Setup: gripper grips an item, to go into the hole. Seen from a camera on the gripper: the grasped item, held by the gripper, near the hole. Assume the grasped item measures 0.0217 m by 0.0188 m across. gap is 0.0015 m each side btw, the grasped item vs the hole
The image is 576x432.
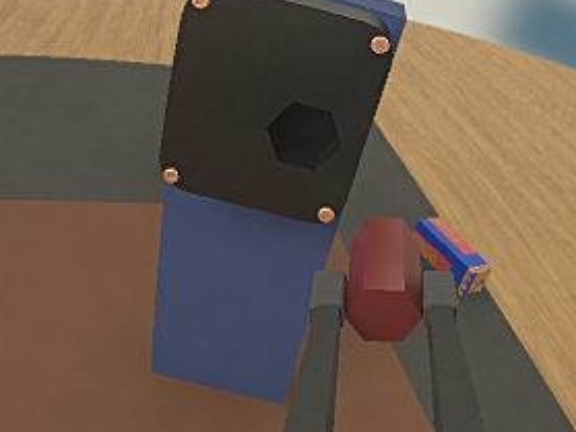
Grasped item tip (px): (385, 243)
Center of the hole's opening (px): (304, 137)
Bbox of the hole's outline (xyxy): [267, 102, 340, 169]
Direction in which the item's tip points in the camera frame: [0.01, -0.64, 0.77]
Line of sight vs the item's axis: 34°
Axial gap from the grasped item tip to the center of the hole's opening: 17.7 mm
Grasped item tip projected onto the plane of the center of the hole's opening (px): (385, 215)
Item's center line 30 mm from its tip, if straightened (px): (384, 301)
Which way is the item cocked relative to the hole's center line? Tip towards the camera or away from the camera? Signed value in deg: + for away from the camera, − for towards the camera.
-2
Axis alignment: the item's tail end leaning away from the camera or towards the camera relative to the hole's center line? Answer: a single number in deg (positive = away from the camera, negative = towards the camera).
2
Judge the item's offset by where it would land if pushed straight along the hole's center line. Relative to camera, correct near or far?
Near
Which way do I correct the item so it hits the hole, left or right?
left
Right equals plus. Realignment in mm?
-30.5 mm
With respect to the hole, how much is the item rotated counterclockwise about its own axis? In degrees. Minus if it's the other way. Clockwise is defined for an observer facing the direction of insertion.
18
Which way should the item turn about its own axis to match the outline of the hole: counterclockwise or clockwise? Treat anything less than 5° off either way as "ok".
Clockwise
